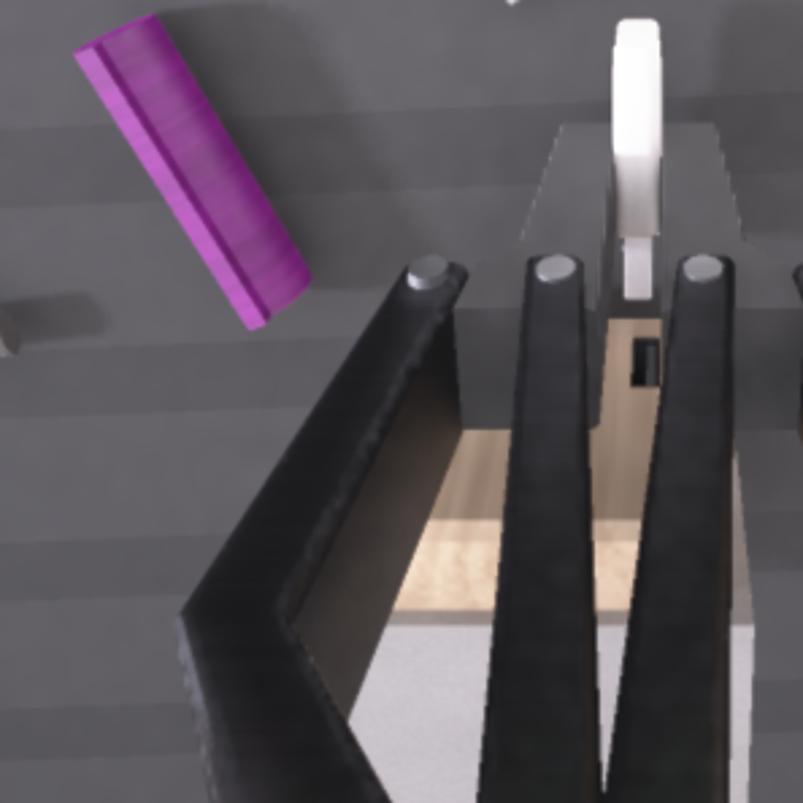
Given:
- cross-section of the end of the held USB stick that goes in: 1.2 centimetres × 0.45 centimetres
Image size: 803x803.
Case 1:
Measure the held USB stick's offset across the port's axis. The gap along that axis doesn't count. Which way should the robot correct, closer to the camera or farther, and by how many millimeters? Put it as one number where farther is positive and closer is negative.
-8.0 mm
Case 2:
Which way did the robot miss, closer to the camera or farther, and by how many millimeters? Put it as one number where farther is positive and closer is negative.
+8.0 mm
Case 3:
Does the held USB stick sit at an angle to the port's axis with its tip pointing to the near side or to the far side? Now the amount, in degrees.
0°
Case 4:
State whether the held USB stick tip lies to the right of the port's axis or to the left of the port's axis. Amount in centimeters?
left, 0.10 cm
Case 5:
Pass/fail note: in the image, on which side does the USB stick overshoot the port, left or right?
Left
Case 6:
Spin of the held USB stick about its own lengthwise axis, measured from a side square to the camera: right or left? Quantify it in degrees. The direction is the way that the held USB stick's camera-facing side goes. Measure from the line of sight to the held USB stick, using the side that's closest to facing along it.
left, 1°
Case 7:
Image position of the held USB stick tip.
(638, 277)
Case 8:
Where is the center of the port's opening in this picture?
(645, 361)
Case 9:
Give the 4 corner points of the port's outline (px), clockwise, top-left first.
(632, 337), (660, 337), (660, 388), (629, 388)
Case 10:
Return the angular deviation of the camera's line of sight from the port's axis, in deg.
51°
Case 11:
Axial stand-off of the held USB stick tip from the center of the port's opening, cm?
1.05 cm
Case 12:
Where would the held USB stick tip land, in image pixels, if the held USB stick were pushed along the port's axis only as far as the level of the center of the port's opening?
(639, 330)
